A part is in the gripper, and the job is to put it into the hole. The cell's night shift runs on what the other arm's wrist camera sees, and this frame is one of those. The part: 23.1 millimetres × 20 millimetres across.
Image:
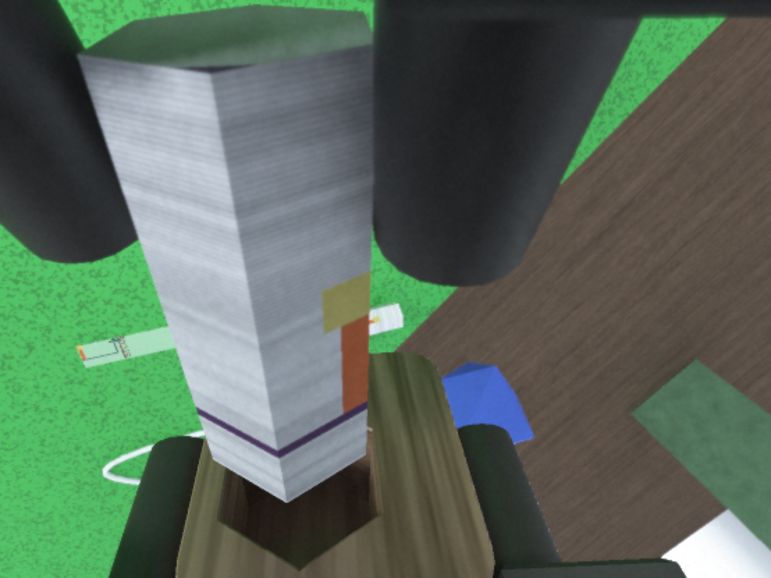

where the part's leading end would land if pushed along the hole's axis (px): [297, 470]

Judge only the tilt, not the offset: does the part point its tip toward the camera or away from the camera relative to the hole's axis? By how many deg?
away, 4°
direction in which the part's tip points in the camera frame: [0.03, 0.81, 0.59]

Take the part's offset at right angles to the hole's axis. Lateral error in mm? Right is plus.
-1 mm
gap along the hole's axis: 13 mm
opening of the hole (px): [301, 470]

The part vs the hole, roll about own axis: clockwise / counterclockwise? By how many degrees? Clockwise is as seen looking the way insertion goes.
clockwise, 1°

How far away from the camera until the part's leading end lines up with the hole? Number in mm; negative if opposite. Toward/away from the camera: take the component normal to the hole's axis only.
0

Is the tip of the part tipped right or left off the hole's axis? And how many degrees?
right, 1°

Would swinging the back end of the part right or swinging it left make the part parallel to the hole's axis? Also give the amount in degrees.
right, 1°
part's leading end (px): [291, 417]
